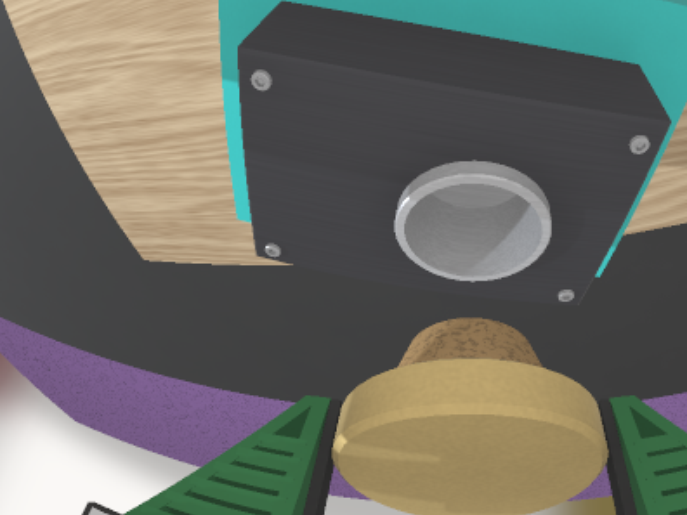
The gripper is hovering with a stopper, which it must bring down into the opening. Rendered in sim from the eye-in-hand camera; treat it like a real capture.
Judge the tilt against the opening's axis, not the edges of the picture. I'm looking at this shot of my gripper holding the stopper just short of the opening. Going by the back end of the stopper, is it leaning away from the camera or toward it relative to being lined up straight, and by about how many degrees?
Toward the camera, 10.3°

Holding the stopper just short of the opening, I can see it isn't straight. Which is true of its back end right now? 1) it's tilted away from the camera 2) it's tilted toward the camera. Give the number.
2

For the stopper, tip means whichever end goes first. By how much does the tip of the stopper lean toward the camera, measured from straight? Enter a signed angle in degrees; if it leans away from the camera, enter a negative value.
-10.3°

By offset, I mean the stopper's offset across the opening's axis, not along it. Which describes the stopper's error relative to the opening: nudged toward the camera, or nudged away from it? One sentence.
It's nudged away from the camera.
